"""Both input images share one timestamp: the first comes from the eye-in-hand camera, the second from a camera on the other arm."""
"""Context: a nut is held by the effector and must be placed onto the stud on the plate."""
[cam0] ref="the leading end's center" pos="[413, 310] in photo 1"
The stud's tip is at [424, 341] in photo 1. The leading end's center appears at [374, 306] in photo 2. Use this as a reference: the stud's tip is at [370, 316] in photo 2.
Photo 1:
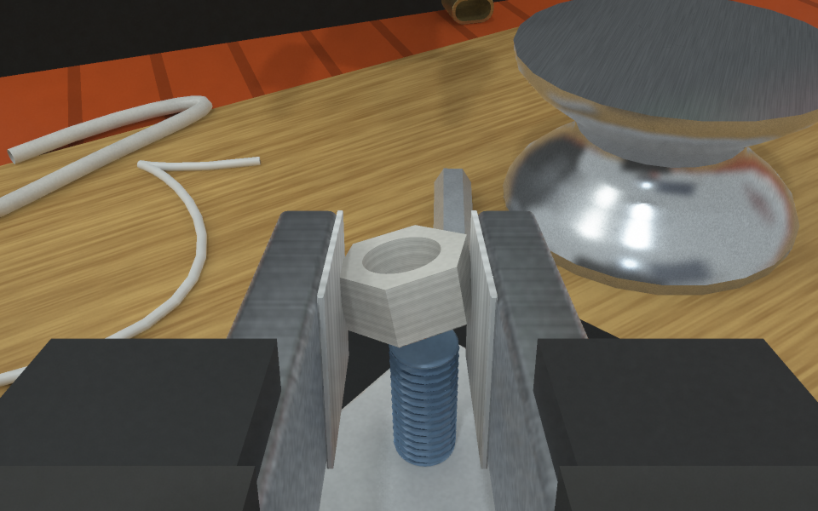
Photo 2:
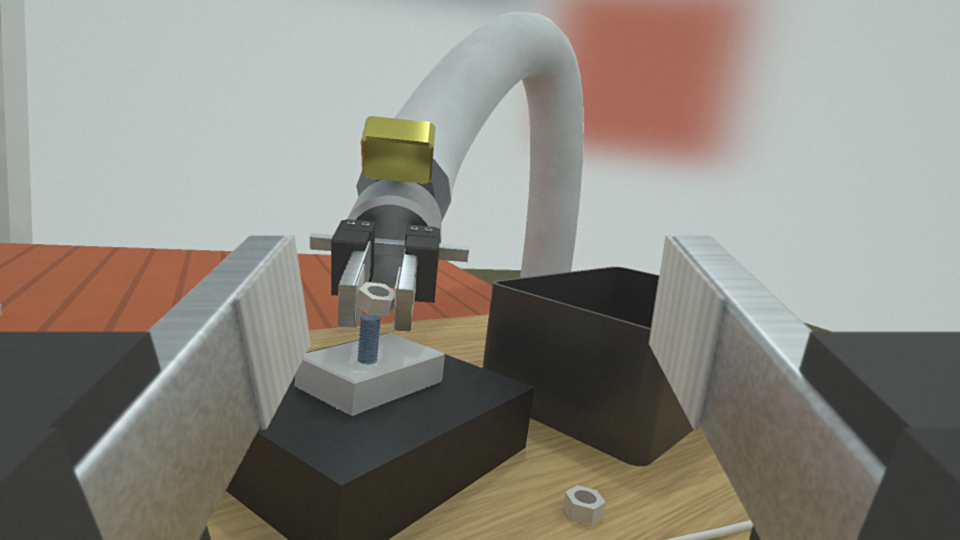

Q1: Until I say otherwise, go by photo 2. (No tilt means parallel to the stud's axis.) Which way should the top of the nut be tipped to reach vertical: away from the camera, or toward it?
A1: away
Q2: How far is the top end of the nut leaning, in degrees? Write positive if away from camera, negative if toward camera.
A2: -13°
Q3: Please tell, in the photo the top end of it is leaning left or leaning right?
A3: right
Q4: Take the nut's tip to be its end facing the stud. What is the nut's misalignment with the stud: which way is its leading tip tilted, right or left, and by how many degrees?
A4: Left, 8 degrees
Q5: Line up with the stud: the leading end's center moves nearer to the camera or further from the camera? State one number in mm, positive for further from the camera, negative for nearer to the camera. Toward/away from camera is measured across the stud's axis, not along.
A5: 0.7
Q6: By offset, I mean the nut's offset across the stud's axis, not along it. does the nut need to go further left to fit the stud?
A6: yes
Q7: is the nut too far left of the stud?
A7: no
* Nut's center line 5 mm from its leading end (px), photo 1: [406, 278]
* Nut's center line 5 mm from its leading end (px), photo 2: [376, 297]
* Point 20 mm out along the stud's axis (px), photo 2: [374, 276]
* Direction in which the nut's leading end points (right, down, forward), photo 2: [-0.29, 0.88, 0.36]
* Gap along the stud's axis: 5.3 mm
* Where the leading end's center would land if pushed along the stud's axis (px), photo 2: [373, 317]
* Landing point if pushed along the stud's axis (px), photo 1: [413, 338]
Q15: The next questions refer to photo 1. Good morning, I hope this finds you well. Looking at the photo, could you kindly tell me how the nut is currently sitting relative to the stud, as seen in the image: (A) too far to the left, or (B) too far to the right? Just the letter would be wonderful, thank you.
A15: A
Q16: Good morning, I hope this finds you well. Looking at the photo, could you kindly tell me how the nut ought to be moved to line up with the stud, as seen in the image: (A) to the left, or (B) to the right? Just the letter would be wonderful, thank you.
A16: B
